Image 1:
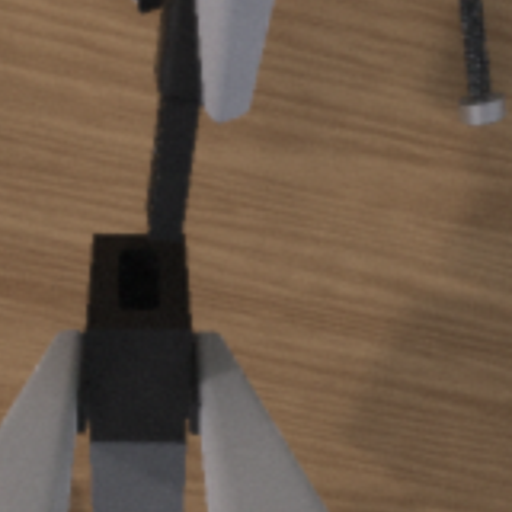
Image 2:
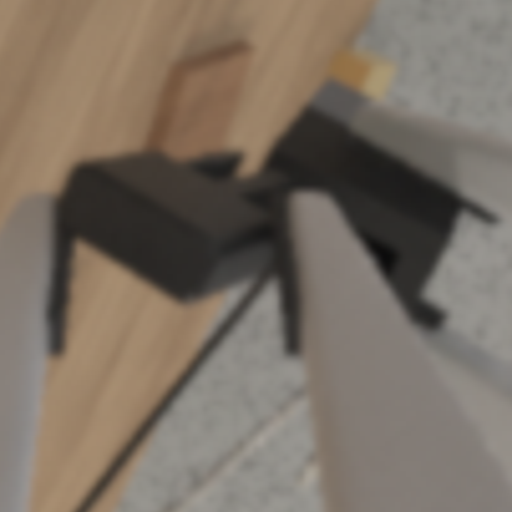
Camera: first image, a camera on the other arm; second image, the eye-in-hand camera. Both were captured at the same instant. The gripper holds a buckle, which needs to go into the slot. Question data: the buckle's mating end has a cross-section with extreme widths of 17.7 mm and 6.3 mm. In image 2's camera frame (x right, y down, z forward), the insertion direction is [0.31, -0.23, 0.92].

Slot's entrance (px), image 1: (138, 277)
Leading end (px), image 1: (162, 224)
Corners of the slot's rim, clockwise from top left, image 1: (119, 248), (158, 248), (160, 309), (117, 309)
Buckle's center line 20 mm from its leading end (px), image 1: (176, 122)
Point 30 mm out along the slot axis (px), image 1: (139, 130)
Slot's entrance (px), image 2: (334, 243)
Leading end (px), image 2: (273, 192)
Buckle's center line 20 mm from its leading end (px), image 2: (221, 207)
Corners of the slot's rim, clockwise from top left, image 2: (287, 193), (403, 252), (381, 294), (267, 235)
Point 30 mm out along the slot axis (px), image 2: (292, 317)
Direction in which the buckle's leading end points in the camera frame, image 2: [0.44, -0.04, 0.90]
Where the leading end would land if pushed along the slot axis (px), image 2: (280, 184)
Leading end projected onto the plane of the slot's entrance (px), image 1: (162, 244)
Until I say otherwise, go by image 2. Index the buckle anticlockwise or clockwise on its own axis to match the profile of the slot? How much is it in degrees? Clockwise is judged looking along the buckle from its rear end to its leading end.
1 degree clockwise
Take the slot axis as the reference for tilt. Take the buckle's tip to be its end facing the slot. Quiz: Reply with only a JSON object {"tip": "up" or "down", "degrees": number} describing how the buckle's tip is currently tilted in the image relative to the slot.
{"tip": "down", "degrees": 10}
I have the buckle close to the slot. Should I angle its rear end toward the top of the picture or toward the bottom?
Bottom
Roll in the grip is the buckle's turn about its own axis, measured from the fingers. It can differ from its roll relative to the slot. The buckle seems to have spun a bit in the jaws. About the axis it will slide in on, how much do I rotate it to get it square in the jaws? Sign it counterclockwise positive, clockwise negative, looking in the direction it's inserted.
27°
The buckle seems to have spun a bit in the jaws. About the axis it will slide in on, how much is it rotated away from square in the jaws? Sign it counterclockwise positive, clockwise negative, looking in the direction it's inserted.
-27°
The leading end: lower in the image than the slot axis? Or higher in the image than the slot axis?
Higher
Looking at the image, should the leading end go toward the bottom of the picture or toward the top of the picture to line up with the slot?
Down
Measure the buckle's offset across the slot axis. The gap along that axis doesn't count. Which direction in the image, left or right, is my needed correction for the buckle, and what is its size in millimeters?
Right, 8.4 mm
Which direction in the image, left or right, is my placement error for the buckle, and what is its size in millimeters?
Left, 8.4 mm
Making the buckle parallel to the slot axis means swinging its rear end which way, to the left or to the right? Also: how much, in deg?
8 degrees right
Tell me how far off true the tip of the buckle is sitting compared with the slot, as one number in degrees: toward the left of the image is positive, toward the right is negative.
-8°
